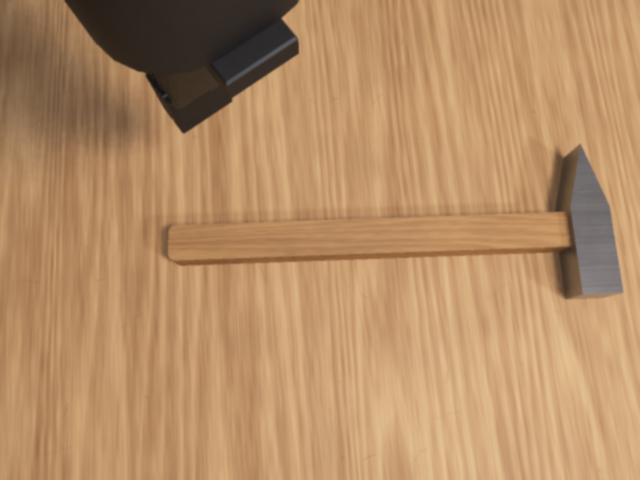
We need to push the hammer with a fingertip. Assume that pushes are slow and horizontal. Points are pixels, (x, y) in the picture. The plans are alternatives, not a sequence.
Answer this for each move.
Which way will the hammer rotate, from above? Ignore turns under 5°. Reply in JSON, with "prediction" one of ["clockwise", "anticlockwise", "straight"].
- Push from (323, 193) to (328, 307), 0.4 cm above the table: {"prediction": "anticlockwise"}
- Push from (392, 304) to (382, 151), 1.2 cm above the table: {"prediction": "clockwise"}
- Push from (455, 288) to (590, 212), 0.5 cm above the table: {"prediction": "clockwise"}
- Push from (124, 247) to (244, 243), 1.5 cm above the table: {"prediction": "straight"}
